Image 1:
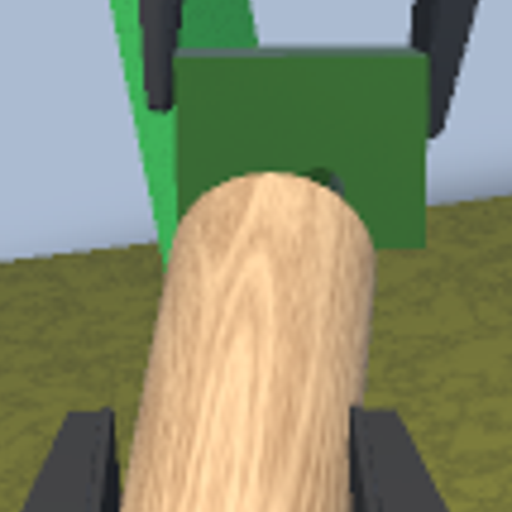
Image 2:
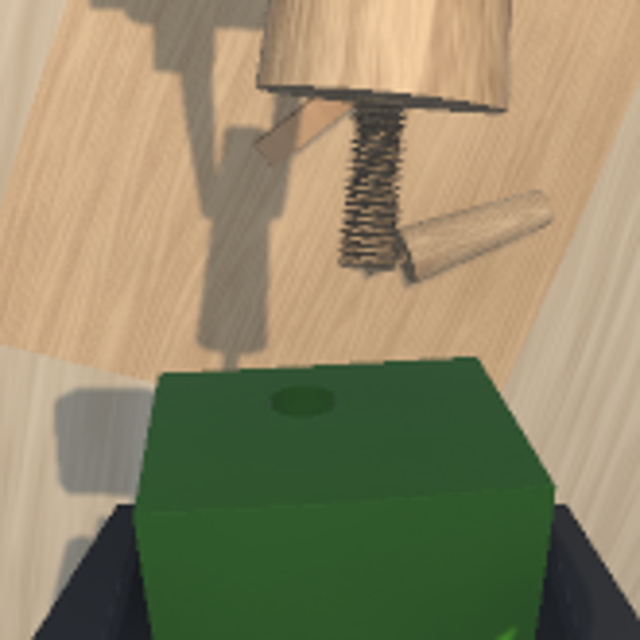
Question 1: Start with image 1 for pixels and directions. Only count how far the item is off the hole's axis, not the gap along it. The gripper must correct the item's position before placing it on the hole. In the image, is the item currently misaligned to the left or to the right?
To the left
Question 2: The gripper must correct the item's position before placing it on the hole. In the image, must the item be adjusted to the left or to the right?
To the right
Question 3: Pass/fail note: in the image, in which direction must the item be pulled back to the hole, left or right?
Right
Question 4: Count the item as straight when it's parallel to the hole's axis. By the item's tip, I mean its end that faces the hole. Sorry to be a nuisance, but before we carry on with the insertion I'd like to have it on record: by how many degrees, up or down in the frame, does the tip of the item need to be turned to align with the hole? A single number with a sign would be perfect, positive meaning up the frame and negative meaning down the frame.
-9.6°
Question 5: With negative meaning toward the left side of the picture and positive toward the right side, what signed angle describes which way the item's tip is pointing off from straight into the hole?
+6.7°
